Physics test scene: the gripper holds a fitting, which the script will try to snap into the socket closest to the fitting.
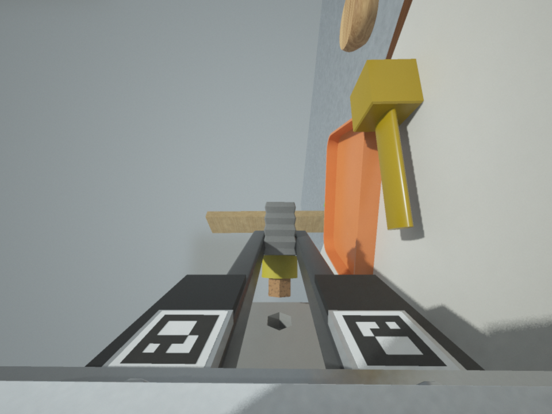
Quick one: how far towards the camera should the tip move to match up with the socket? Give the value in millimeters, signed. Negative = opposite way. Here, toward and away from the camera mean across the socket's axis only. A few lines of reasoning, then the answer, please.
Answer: Tip at (279, 295), socket at (279, 320)
Gap along the axis ≈ 14.2 mm
Pushed straight in, it lands at (279, 315)
Its miss has a component of 5.3 px further from the camera
Scale that way ≈ 0.97 px/mm
Offset = 5.3 / 0.97 = 5.5 mm
Answer: +5.5
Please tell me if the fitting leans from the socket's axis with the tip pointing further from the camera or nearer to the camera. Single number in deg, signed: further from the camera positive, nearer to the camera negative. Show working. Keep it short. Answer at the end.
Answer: If it were straight, the fitting would be seen about 61° from end-on
It's seen about 82° from end-on
Its rear end leans 82 - 61 = 21° further from the camera, so its tip points nearer to the camera
Answer: -21
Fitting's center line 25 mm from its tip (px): (279, 257)
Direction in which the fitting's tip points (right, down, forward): [-0.01, 0.96, -0.28]
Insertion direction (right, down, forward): [0.01, 1.00, 0.08]
